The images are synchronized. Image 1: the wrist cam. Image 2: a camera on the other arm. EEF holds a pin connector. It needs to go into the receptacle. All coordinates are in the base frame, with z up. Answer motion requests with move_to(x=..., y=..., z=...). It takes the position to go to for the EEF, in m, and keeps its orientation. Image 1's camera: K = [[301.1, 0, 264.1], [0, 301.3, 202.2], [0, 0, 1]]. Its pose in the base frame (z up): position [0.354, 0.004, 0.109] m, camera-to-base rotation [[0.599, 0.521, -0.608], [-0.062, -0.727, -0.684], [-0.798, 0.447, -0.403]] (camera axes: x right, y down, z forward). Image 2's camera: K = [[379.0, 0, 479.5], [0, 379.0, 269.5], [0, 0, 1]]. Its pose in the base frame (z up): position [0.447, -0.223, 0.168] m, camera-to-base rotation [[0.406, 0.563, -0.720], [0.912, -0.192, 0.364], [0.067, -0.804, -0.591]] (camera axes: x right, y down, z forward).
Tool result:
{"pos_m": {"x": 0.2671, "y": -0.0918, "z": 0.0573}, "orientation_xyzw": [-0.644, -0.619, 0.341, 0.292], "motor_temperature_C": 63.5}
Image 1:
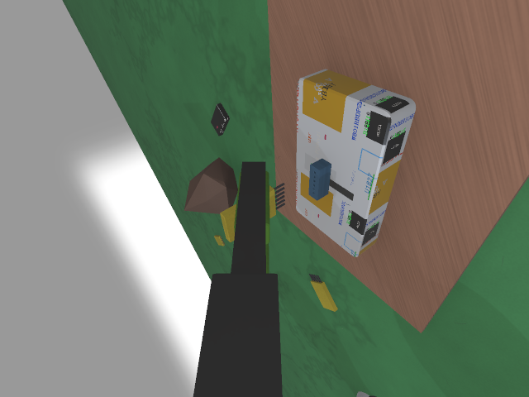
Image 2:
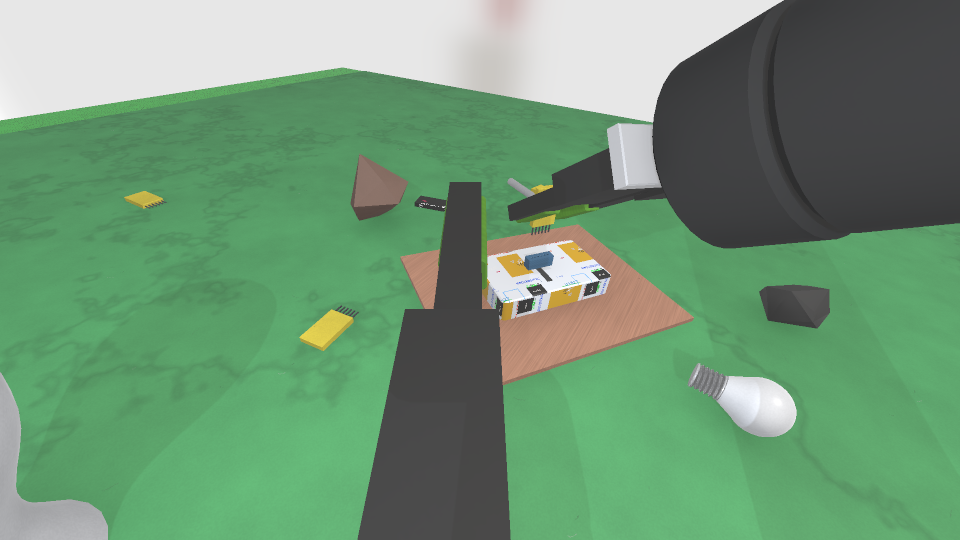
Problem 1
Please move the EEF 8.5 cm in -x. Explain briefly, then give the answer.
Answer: Now at {"x": 0.2671, "y": -0.0918, "z": 0.0573}
Move by {"x": -0.0850, "y": 0.0000, "z": 0.0000}
x: 0.2671 - 0.0850 = 0.1821
y: -0.0918 + 0.0000 = -0.0918
z: 0.0573 + 0.0000 = 0.0573
So: move_to(x=0.1821, y=-0.0918, z=0.0573)

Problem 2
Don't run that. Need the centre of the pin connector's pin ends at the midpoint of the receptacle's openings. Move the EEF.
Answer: move_to(x=0.2708, y=-0.0914, z=0.0417)
